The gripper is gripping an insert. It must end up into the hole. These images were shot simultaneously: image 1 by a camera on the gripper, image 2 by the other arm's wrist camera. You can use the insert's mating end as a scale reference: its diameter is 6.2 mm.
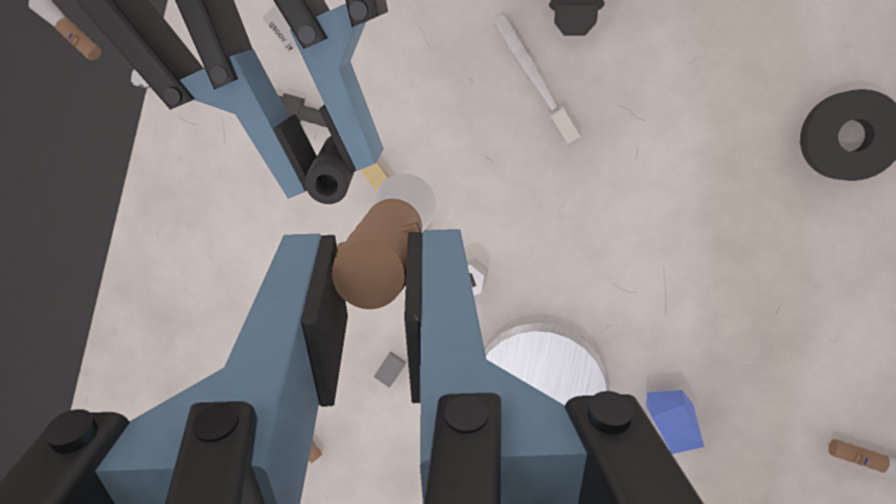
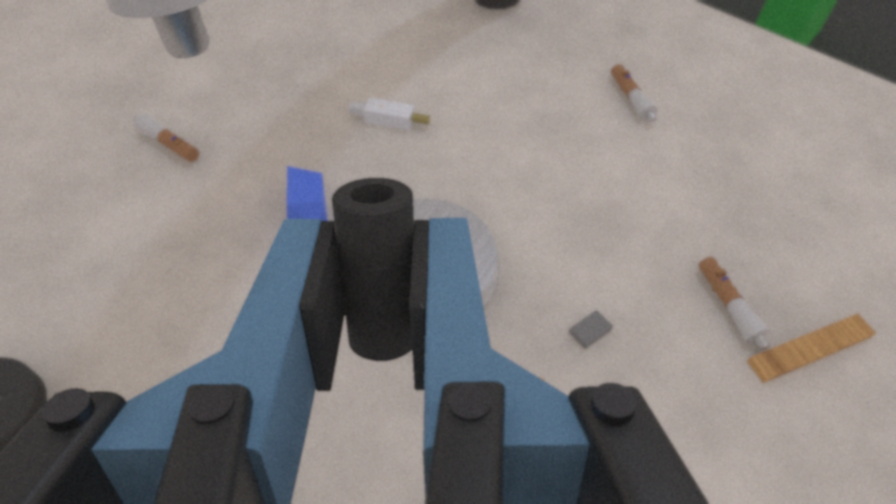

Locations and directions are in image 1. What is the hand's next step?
Swing the insert's rear end 6° right and 13° farther from the camera, pivoting on its tip. Shift the insert 21.6 mm left and 12.9 mm farther from the camera. Then guide it straight in.
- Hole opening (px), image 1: (326, 185)
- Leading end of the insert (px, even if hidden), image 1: (408, 198)
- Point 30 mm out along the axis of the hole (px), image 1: (303, 234)
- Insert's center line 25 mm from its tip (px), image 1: (397, 219)
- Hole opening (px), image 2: (372, 193)
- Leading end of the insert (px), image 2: (190, 49)
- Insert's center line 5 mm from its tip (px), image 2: (176, 14)
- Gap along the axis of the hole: 20.3 mm
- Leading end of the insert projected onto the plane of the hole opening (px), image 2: (219, 180)
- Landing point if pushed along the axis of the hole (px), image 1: (412, 169)

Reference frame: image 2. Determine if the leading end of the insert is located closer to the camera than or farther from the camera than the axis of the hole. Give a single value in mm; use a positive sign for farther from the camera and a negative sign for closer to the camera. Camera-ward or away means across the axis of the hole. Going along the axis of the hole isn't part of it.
11.2

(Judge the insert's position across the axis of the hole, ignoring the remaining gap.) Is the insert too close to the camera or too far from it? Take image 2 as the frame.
Too far

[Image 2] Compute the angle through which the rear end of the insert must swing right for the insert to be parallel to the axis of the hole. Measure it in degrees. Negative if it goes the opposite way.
8

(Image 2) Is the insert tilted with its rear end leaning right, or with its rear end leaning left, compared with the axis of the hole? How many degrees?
8° left
